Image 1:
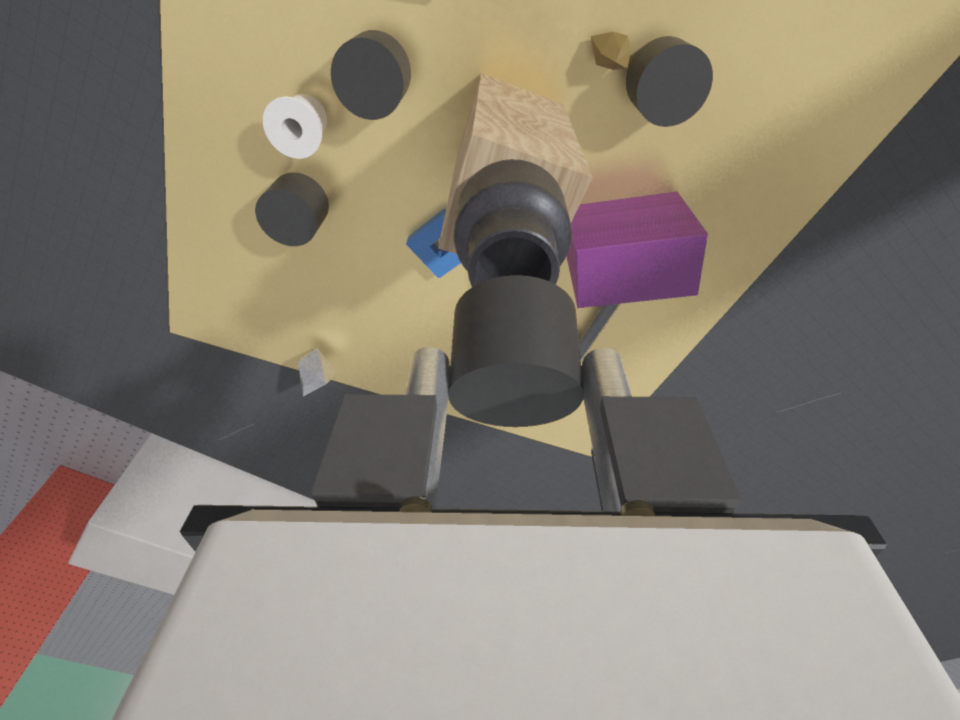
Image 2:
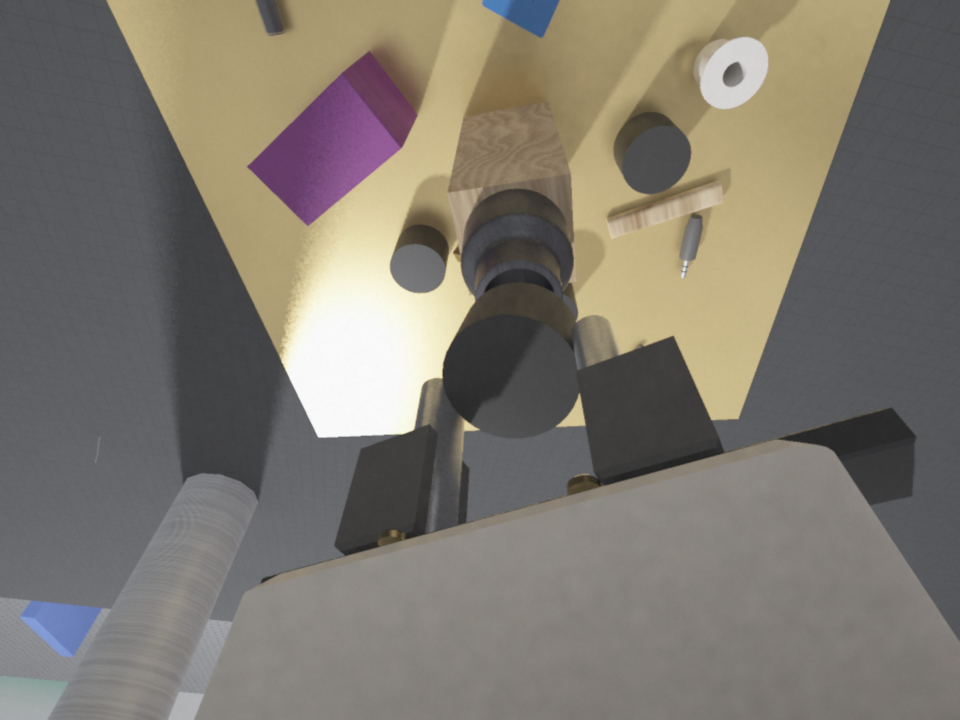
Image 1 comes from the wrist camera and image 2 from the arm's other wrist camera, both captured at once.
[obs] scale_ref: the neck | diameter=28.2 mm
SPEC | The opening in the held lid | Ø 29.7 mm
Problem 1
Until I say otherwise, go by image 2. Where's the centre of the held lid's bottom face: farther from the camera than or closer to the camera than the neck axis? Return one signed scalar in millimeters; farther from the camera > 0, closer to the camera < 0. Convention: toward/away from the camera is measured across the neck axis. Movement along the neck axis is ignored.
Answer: -1

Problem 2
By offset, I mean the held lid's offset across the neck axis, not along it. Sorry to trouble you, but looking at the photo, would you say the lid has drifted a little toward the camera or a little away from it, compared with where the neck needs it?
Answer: toward

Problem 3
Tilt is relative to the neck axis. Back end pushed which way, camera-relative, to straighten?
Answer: Away from the camera.

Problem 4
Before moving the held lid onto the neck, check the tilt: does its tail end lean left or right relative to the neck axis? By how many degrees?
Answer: 6° left

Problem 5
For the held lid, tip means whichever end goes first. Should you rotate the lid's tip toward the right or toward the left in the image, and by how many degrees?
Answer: Toward the left, 6°
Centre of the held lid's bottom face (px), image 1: (514, 315)
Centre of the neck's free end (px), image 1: (513, 272)
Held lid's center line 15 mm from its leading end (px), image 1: (515, 362)
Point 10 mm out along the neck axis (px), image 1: (514, 290)
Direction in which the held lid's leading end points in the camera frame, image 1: [0.03, -0.84, 0.54]
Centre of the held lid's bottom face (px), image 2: (519, 338)
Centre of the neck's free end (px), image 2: (518, 300)
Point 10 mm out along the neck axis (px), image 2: (519, 318)
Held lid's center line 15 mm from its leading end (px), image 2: (514, 361)
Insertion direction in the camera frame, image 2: [0.03, -0.65, 0.76]
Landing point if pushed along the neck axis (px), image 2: (517, 297)
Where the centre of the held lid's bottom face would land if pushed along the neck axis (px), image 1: (512, 275)
